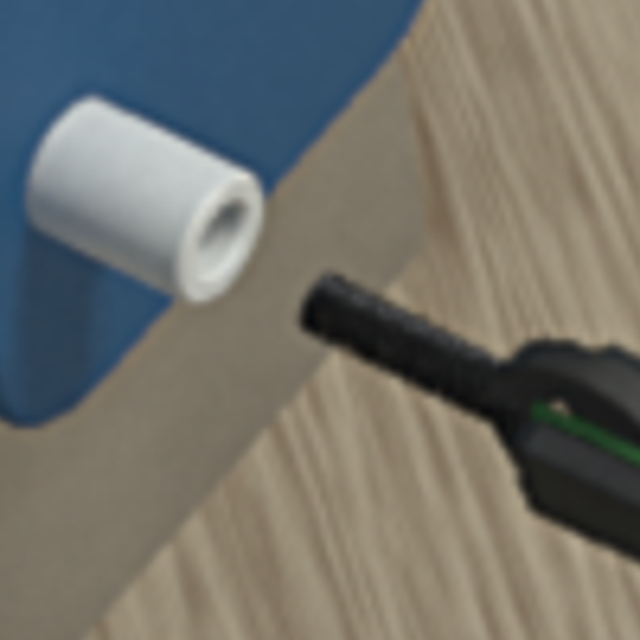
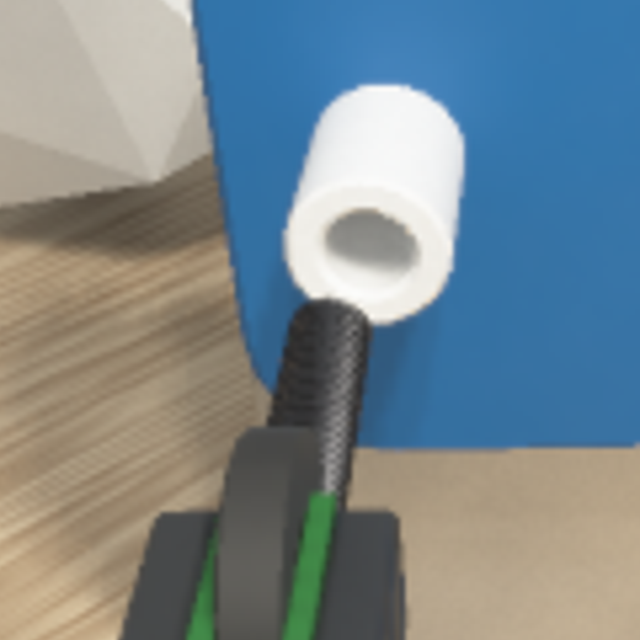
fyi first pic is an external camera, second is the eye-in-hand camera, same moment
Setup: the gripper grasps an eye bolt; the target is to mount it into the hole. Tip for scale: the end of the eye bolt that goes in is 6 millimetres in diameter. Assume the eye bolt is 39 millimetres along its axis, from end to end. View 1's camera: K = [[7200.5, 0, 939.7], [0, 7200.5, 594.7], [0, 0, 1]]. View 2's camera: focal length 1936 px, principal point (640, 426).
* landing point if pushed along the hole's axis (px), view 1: (212, 249)
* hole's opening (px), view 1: (222, 240)
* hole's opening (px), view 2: (367, 254)
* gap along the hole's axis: 11.0 mm
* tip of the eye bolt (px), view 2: (330, 330)
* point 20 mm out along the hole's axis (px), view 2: (336, 404)
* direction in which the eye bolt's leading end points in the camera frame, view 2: [-0.02, -0.59, 0.81]
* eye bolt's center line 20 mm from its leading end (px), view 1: (509, 398)

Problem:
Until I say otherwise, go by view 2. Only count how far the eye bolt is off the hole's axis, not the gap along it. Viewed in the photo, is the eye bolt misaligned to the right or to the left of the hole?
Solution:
Left

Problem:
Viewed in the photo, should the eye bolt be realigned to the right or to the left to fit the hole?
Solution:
Right
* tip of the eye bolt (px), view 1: (316, 301)
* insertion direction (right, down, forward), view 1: [-0.84, -0.42, 0.34]
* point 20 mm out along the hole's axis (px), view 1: (410, 334)
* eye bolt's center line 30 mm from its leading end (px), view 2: (276, 619)

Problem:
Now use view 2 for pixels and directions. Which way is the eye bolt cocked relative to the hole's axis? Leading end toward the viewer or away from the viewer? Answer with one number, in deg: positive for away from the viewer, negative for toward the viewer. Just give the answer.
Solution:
-1

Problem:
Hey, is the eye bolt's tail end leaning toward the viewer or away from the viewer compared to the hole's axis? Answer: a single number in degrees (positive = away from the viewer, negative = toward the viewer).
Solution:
1
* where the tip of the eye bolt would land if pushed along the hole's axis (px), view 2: (348, 252)

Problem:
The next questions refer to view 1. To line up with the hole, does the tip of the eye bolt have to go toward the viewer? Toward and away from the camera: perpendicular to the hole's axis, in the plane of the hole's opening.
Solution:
no

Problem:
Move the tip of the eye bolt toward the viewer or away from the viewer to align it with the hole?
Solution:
away
